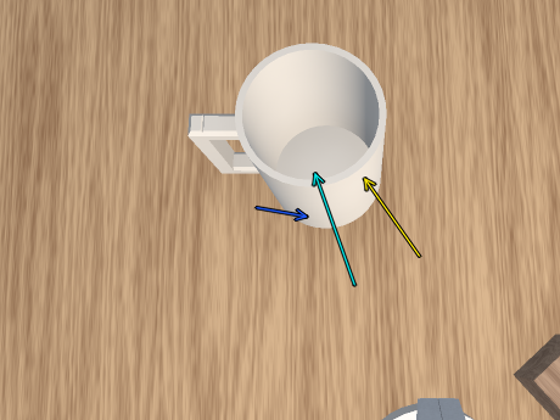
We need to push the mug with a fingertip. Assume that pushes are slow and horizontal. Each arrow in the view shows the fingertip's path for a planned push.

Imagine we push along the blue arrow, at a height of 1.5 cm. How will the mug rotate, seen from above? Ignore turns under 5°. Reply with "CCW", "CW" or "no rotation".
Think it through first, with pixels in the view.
The push goes from (256, 207) to (306, 216).
In the view, it goes mostly right.
The center of mass is at (310, 152). Projected to the push's height, it's at (314, 167).
The push's line passes below the center of mass.
Pushing right, below the center of mass, turns it counterclockwise.
Answer: CCW
